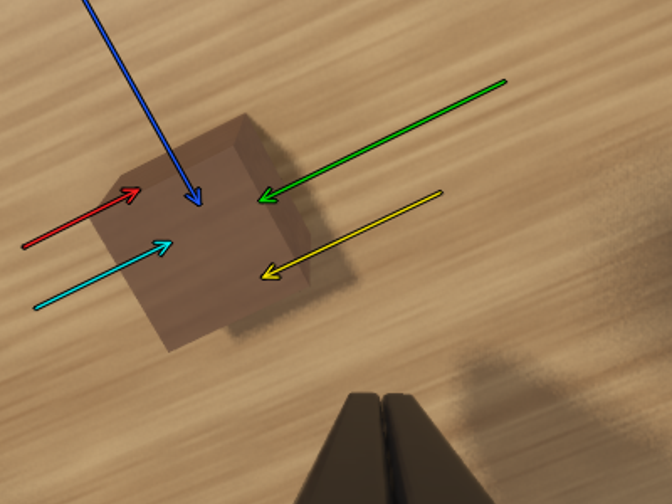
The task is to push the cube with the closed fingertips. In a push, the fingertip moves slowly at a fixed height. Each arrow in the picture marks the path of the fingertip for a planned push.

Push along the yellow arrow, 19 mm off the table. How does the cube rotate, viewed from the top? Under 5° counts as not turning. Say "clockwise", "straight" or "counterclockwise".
clockwise

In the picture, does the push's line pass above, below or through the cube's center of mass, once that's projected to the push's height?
Below it

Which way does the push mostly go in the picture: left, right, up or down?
left

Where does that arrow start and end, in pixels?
From (440, 192) to (263, 277)
